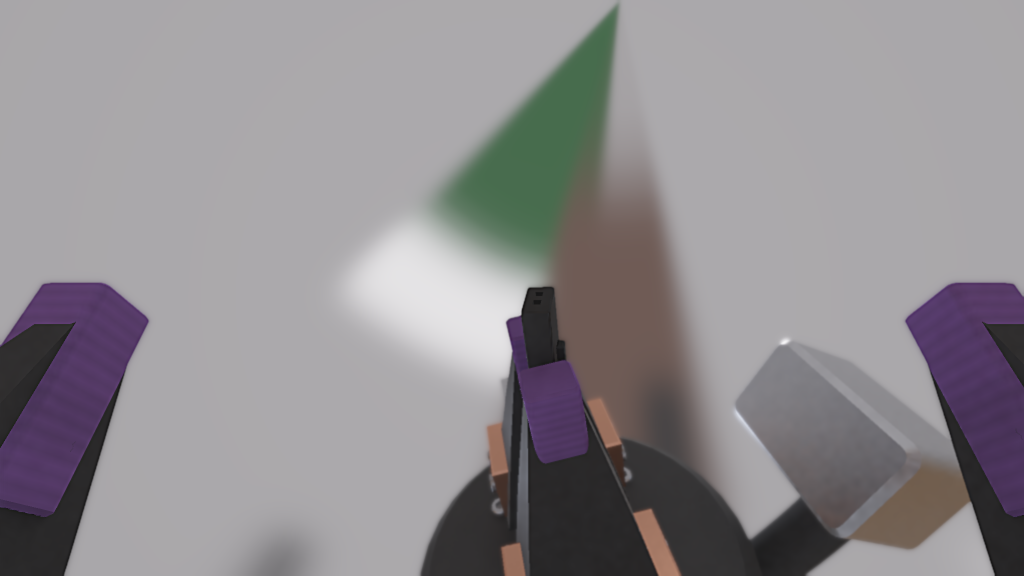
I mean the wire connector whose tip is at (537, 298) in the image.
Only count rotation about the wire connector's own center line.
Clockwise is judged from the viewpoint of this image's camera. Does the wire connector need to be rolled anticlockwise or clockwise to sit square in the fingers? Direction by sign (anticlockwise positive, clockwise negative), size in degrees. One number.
+19
